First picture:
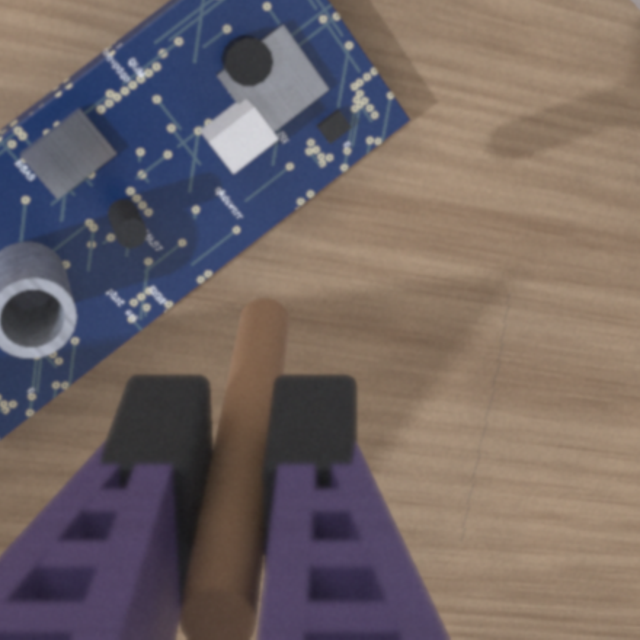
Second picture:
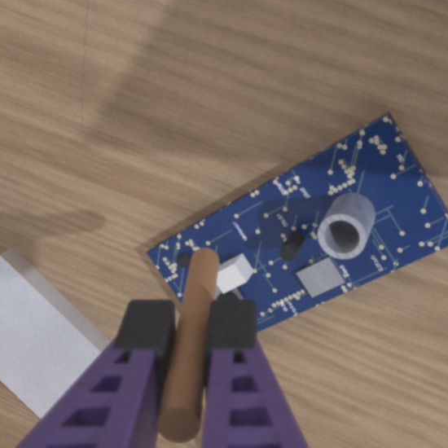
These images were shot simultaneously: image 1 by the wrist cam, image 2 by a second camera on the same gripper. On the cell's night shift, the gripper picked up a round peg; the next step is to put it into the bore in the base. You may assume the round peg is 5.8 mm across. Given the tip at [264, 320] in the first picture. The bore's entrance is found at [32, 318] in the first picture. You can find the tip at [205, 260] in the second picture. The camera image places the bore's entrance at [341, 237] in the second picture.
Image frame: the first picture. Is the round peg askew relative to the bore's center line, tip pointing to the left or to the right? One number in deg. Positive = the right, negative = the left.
+17

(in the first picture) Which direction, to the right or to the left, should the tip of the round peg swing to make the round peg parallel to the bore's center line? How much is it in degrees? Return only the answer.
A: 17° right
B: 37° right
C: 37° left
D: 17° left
D
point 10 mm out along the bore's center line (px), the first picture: [37, 351]
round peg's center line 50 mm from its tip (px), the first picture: [221, 594]
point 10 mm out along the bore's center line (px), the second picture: [332, 256]
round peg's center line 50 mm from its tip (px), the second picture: [180, 410]
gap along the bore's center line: 15 mm
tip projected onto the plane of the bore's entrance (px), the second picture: [228, 233]
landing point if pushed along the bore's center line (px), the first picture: [237, 276]

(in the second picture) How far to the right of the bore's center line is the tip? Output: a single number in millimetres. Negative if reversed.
-26
